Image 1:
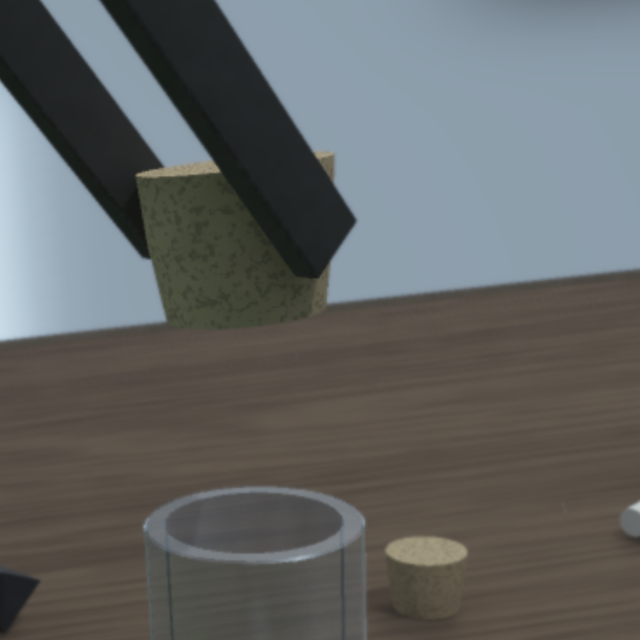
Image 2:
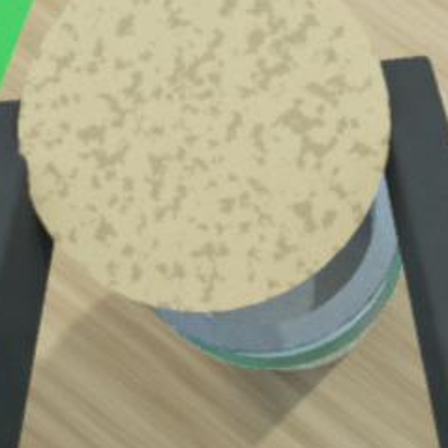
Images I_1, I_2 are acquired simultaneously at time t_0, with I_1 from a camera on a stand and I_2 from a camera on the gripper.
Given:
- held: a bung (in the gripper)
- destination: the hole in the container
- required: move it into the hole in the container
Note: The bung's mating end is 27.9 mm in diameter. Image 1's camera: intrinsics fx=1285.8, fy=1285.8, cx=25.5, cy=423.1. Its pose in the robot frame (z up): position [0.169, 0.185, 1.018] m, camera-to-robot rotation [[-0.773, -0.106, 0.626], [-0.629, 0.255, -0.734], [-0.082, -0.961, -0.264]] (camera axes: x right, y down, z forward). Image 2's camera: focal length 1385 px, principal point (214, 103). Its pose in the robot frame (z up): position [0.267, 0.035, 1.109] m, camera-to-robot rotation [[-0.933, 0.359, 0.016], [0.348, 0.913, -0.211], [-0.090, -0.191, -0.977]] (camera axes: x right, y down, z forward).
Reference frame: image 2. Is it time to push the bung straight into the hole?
Not yet. Tilt the bung's top 2 degrees right, pivoting on its leading end. Then guide it straight in.
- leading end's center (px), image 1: (245, 312)
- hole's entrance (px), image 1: (252, 521)
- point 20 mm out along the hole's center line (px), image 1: (248, 401)
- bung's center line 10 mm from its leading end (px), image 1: (240, 248)
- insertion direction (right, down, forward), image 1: [0.08, 0.96, 0.26]
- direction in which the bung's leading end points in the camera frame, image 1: [0.12, 0.96, 0.24]
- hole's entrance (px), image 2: (256, 204)
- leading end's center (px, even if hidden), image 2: (234, 160)
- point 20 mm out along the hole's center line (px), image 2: (244, 182)
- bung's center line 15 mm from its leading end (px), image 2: (213, 137)
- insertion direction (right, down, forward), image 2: [0.09, 0.19, 0.98]
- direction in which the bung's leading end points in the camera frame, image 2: [0.13, 0.17, 0.98]
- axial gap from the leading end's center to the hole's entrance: 34 mm
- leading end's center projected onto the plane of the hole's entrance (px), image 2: (256, 203)
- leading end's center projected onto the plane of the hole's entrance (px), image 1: (253, 520)
